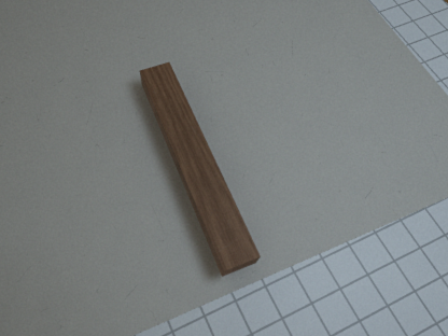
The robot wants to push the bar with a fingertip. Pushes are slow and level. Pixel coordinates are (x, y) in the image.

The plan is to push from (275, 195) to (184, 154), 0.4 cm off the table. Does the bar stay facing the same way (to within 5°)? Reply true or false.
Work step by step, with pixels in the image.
In the image, it goes mostly left.
The center of mass is at (193, 159).
The push's line passes through the center of mass.
Pushing left, through the center of mass, slides it with almost no turn.
Answer: true
